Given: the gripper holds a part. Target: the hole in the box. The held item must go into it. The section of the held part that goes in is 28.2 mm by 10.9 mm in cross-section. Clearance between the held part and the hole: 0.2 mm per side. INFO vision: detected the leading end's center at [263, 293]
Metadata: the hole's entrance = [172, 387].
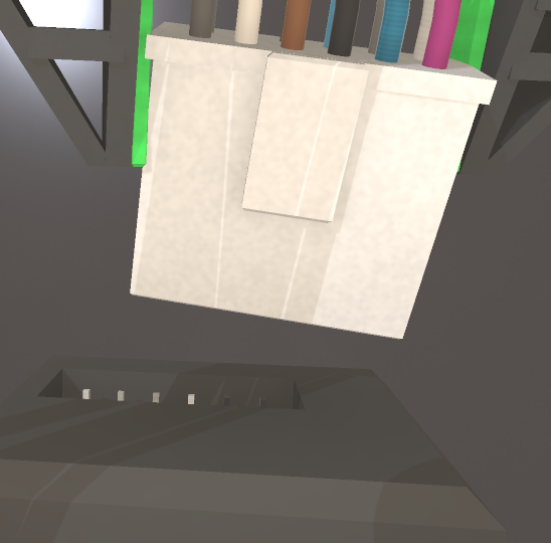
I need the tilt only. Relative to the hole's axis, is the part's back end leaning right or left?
right
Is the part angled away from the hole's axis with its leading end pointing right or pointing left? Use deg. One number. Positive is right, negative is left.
-7.0
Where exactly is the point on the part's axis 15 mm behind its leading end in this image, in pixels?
[290, 163]
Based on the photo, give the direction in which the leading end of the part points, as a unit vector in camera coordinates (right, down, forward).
[-0.11, 0.89, 0.45]
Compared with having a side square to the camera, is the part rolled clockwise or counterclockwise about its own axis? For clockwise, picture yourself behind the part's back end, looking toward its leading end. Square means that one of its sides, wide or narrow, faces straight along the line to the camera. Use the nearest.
counterclockwise
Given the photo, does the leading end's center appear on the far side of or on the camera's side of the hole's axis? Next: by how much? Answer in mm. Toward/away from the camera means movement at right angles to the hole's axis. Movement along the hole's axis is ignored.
0.4 mm to the camera's side
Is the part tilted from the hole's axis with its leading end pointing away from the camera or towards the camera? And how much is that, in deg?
19.3 degrees away
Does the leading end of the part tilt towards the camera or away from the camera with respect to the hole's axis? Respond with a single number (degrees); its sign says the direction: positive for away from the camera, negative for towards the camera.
19.3
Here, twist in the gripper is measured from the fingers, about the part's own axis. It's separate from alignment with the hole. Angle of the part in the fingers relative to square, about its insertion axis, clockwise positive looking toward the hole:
+15.5°
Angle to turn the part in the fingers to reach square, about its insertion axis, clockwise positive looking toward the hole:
-15.5°
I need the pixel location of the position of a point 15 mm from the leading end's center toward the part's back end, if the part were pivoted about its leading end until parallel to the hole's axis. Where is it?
[268, 156]
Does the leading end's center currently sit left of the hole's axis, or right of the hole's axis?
right
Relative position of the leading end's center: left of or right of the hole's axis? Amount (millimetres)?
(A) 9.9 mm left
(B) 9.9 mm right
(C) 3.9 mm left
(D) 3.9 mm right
B
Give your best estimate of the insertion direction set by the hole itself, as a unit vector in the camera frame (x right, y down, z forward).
[-0.02, 0.99, 0.12]
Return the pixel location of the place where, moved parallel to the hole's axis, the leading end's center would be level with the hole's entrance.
[259, 392]
